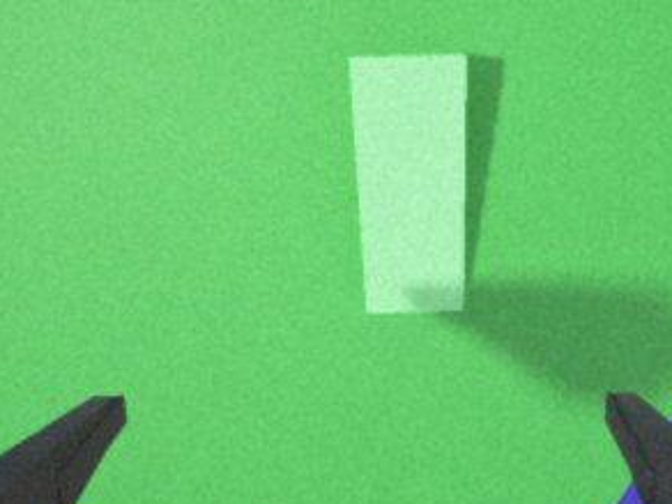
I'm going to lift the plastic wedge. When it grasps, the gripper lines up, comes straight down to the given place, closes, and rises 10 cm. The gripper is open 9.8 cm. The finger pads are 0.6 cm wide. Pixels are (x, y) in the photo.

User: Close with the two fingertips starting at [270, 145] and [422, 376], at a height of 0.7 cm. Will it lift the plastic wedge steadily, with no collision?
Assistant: No
